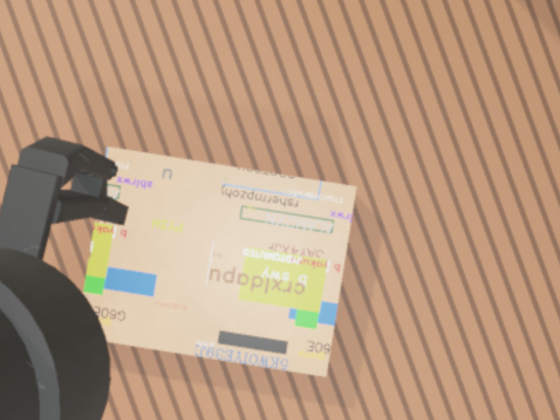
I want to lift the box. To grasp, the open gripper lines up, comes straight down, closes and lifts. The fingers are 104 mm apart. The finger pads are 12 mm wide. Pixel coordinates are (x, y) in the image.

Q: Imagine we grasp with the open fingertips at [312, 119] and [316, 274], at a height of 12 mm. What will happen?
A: A finger hits the box on the way in.
